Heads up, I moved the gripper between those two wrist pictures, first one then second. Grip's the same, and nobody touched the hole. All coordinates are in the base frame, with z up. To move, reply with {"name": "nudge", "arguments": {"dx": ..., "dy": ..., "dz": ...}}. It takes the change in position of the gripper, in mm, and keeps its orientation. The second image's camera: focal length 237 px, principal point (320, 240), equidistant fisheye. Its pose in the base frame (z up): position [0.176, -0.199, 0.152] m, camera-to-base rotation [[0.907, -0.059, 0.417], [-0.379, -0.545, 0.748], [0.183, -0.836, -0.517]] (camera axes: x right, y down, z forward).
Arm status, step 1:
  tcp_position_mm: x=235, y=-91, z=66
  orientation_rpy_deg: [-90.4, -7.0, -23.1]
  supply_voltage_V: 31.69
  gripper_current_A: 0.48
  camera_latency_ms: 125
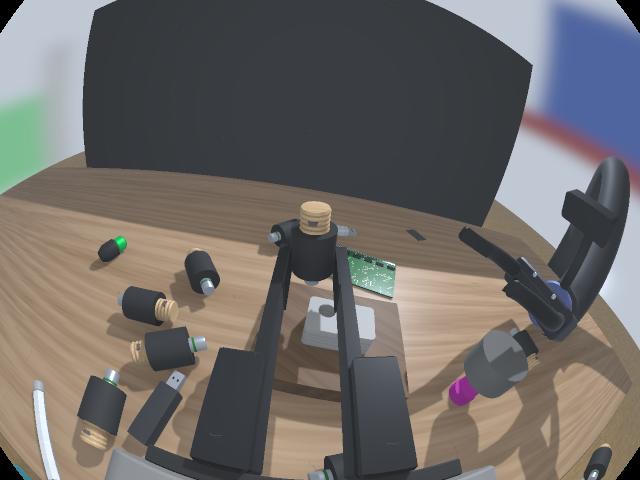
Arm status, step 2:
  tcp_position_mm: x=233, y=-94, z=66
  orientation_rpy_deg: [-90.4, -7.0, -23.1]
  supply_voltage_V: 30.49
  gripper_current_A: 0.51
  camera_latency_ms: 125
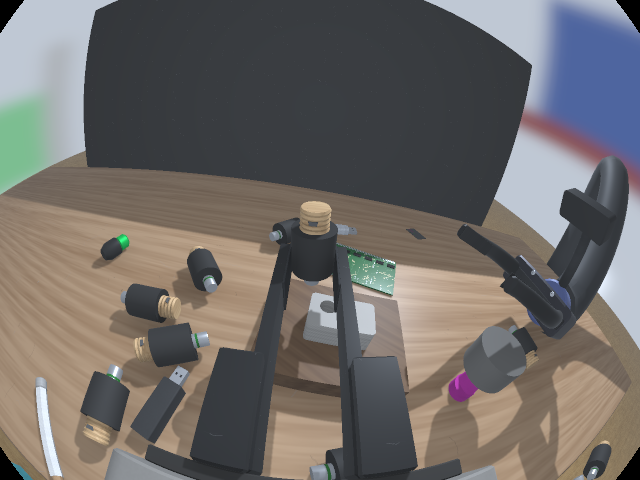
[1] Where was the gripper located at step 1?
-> x=235, y=-91, z=66
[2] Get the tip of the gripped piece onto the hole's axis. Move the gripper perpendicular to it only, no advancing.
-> {"name": "nudge", "arguments": {"dx": 9, "dy": -14, "dz": 0}}
